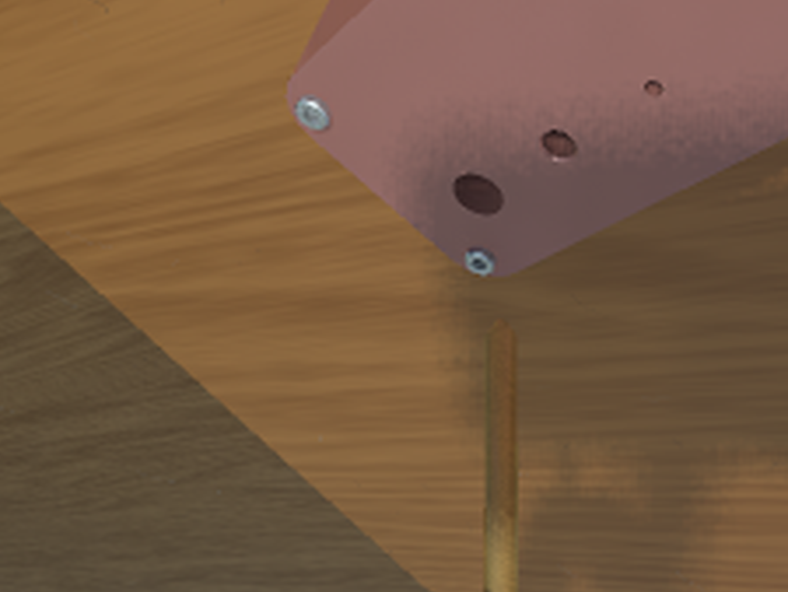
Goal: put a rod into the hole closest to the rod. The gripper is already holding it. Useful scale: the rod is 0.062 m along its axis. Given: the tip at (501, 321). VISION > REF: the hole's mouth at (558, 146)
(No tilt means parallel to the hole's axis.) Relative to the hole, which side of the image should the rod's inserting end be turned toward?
Right
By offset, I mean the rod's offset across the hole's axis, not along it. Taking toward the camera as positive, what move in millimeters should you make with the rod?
2 mm
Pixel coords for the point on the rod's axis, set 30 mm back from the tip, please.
(501, 520)
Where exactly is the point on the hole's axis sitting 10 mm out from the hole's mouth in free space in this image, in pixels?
(538, 199)
